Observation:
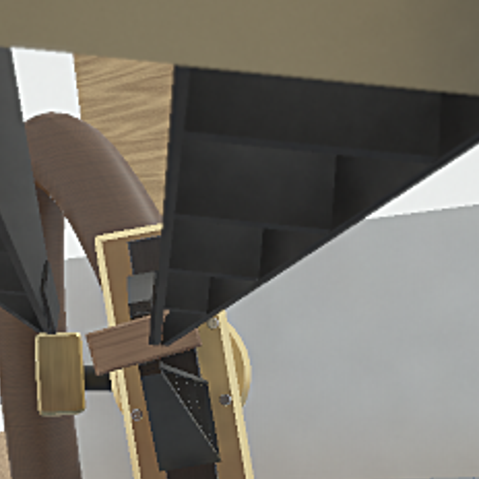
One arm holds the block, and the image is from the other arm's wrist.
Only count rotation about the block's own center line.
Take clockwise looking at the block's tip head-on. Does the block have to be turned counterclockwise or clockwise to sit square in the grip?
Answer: clockwise
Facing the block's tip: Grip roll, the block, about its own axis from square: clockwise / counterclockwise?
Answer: counterclockwise
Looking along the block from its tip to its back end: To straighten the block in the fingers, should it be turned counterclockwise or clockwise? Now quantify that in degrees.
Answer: clockwise, 6 degrees
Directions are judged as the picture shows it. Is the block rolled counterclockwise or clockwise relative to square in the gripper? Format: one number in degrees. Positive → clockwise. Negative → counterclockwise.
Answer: -6
